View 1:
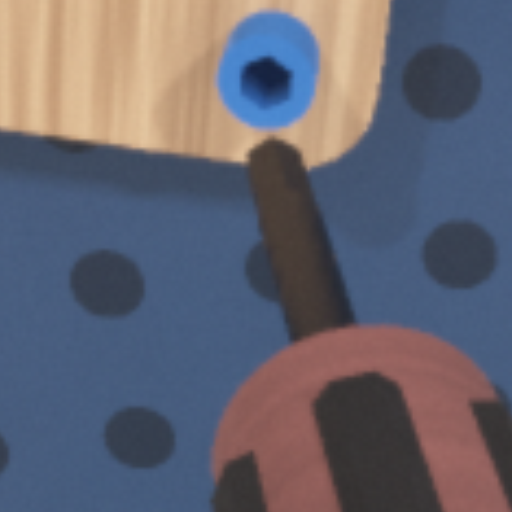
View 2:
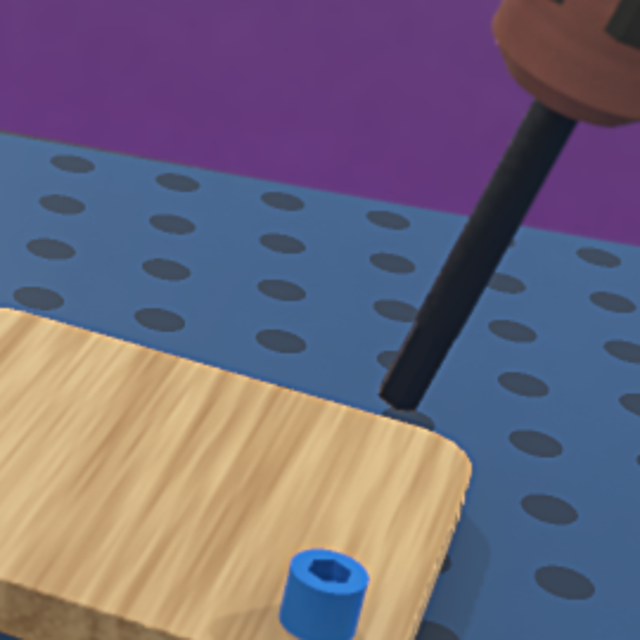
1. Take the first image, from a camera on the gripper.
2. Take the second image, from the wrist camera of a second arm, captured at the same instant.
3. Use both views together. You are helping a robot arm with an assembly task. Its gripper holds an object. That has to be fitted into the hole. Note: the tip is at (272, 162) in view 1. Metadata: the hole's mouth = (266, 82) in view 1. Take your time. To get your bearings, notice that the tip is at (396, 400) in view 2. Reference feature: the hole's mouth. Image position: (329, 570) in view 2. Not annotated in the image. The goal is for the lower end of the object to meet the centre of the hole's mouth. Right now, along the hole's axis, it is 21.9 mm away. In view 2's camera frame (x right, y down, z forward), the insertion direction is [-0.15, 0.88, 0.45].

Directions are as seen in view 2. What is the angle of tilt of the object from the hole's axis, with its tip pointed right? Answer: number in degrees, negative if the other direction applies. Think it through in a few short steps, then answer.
Tip at (396, 400)
30 mm back along its center line: (523, 168)
If it were straight, that would be at (461, 139)
The difference has a component of 67.2 px right
At about 10.15 px/mm, that's 67.2 / 10.15 = 6.6 mm
Its back end leans asin(6.6 / 30) = 13° that way, so its tip points left
So: -13
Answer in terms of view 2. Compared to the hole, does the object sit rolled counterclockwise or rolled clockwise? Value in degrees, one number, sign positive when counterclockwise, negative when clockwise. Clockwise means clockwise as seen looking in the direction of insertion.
9
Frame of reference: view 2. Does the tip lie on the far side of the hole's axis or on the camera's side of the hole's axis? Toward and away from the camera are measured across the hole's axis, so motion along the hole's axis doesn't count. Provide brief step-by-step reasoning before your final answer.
View 2: tip at (396, 400), hole at (329, 570)
View 1: tip at (272, 162), hole at (266, 82)
Let g be the gap along the axis, d the offset away from view 2's camera, and s the offset to the right in view 2
s ≈ 2.6 mm
In view 2 it looks 19.4 mm out along the axis: 0.86 g + 0.52 d = 19.4
In view 1 it looks 5.9 mm out along the axis: 0.35 g - 0.91 d - 0.23 s = 5.9
Solving: g = 21.8 mm, d = 1.2 mm
So: Far side
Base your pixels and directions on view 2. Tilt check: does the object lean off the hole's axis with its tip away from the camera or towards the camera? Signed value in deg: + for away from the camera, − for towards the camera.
4
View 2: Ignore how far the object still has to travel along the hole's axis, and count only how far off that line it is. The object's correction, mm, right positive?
-2.6 mm
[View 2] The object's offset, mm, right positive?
2.6 mm
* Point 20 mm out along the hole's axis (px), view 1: (243, 166)
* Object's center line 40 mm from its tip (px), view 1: (354, 433)
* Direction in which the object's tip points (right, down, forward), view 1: [-0.22, -0.59, 0.78]
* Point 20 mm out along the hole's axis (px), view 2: (368, 414)
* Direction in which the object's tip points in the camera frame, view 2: [-0.35, 0.77, 0.53]
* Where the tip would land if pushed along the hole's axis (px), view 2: (353, 571)
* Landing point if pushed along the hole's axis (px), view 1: (294, 71)
